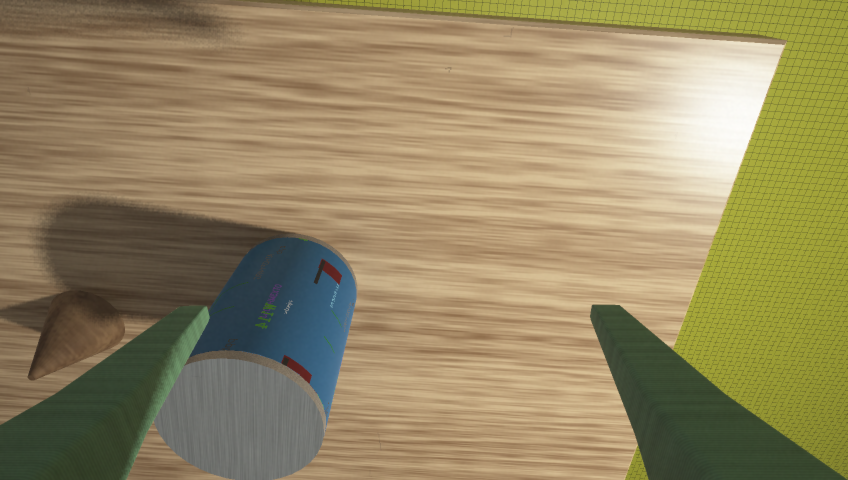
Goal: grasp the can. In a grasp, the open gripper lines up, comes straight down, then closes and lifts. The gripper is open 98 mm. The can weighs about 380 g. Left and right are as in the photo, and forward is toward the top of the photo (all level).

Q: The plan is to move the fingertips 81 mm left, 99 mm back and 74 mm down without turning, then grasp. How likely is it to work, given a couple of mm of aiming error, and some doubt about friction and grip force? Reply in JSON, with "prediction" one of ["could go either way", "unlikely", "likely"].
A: {"prediction": "likely"}

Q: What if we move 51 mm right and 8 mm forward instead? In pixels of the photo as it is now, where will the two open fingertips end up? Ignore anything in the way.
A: [404, 286] and [805, 285]

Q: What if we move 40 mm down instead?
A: [256, 239] and [557, 237]

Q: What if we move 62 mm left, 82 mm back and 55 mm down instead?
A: [152, 390] and [379, 390]

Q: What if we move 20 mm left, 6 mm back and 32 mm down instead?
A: [190, 267] and [497, 265]

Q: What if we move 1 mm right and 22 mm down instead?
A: [239, 266] and [572, 265]

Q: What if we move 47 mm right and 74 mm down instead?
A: [404, 199] and [662, 197]

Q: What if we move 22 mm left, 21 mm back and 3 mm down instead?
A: [149, 364] and [496, 364]
